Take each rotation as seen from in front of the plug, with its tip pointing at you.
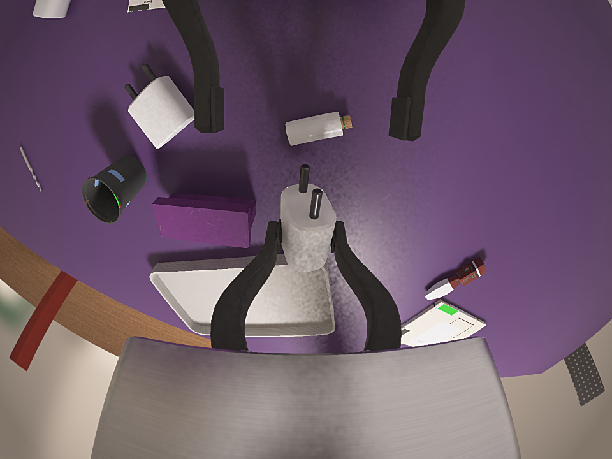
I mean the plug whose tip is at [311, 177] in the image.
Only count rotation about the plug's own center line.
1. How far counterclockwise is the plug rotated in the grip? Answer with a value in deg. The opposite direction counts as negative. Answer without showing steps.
15.9
